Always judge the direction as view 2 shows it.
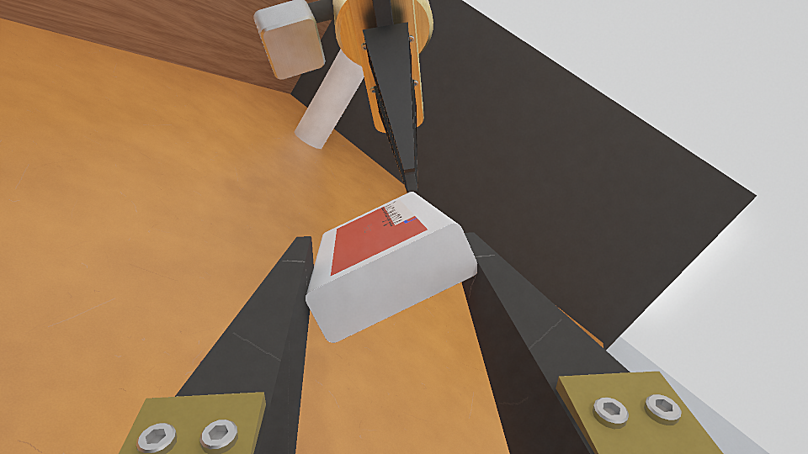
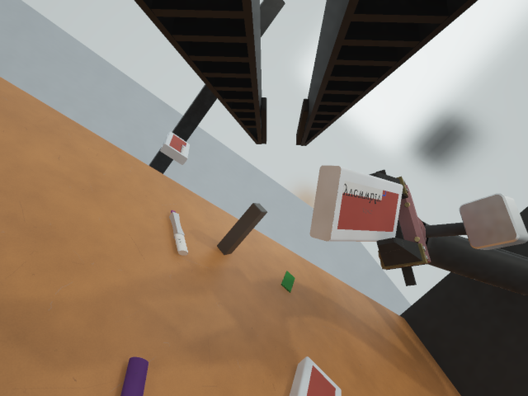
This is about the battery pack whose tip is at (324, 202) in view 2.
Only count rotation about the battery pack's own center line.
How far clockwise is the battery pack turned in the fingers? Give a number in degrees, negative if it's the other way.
+25

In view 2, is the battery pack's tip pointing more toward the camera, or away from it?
Toward

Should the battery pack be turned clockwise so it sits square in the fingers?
No
